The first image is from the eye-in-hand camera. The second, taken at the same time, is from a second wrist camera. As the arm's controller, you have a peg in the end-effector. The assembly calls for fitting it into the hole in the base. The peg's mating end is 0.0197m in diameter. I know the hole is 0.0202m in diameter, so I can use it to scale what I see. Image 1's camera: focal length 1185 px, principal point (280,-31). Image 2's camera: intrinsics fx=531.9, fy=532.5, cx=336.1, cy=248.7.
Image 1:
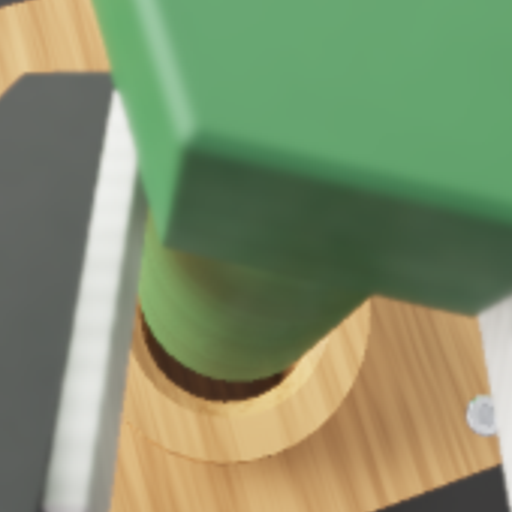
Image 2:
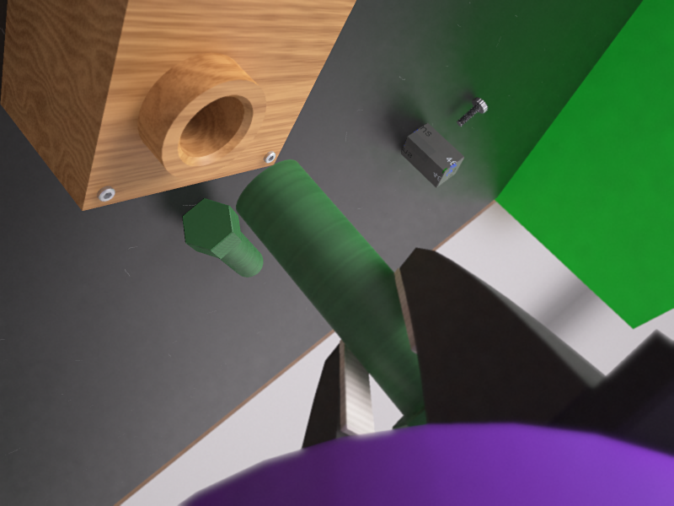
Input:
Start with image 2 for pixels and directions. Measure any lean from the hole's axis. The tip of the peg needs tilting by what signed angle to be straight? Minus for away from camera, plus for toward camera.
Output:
-2°

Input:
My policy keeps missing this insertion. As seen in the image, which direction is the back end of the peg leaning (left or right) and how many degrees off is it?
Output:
Left, 2 degrees

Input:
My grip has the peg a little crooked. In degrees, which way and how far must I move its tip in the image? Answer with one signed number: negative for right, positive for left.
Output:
2°
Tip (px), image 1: (238,275)
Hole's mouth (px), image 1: (228,308)
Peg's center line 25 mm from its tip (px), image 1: (269,215)
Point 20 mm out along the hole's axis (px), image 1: (237,279)
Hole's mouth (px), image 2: (216,132)
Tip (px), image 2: (268,188)
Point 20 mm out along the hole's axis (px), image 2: (264,183)
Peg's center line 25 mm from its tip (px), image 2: (331,262)
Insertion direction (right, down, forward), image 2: [-0.65, -0.71, 0.27]
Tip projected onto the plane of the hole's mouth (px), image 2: (217,132)
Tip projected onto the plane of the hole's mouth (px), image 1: (228,307)
